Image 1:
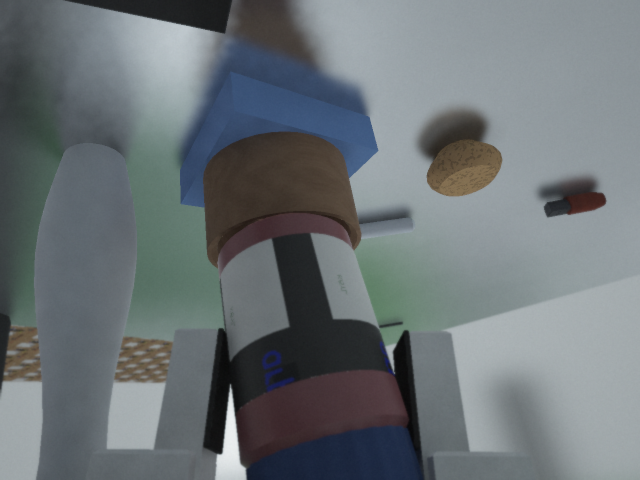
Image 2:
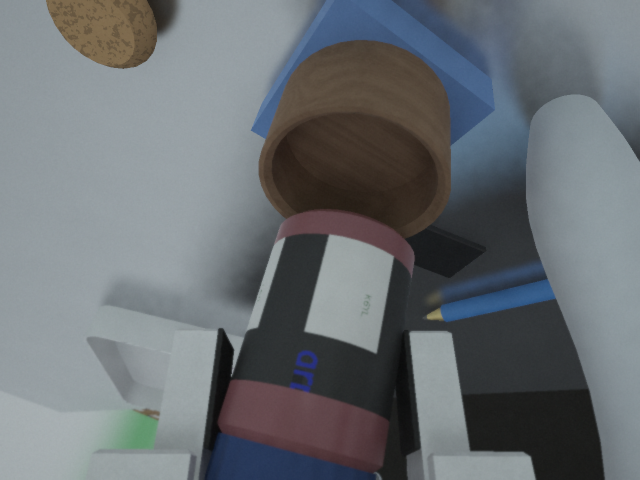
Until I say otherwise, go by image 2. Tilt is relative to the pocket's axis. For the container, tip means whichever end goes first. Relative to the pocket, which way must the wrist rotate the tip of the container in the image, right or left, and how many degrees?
Left, 3 degrees

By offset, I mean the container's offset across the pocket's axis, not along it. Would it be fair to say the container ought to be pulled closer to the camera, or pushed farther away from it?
pulled

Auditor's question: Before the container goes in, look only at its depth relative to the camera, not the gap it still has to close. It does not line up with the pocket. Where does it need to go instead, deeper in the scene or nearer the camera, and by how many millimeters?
Nearer the camera, 16.4 mm

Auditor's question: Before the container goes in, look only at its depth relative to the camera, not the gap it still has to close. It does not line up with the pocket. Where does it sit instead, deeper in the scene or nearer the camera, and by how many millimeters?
Deeper in the scene, 16.4 mm

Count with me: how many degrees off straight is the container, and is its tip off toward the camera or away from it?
10 degrees, toward the camera.

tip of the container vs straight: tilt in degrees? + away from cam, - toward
-10°
